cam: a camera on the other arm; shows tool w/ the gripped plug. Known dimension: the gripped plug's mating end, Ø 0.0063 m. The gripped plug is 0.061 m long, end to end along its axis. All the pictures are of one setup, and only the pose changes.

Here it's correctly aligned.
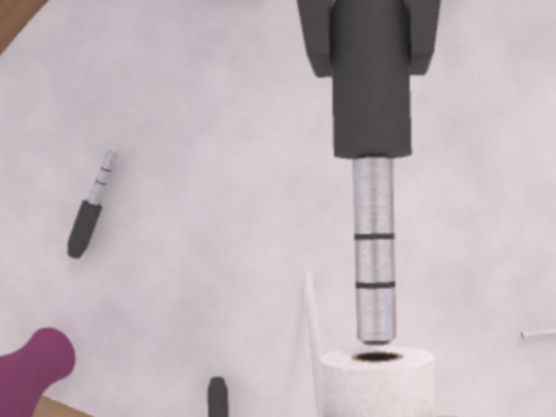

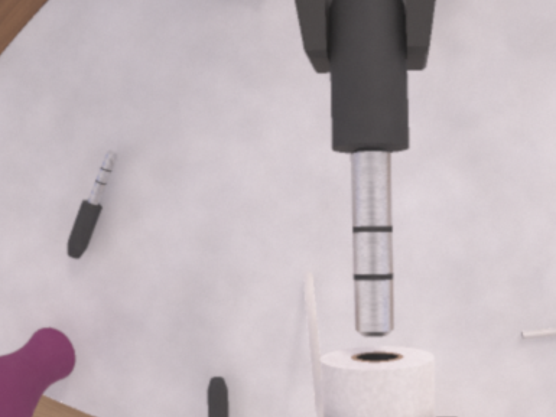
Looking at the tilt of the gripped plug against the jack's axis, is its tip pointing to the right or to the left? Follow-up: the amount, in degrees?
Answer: 0°
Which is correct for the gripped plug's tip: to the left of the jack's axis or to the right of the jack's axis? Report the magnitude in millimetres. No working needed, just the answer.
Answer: 0.3 mm left
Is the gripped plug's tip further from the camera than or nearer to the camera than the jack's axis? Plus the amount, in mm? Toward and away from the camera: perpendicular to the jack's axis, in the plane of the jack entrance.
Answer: 1.1 mm further
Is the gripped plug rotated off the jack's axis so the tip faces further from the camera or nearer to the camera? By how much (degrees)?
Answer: 0°
